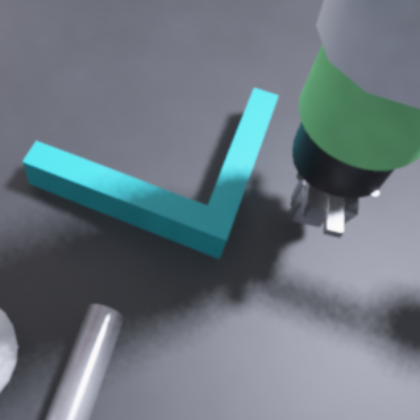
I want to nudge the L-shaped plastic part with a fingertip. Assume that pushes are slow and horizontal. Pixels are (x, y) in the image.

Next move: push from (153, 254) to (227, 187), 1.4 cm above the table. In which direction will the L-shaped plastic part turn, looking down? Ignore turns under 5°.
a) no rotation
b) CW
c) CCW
c
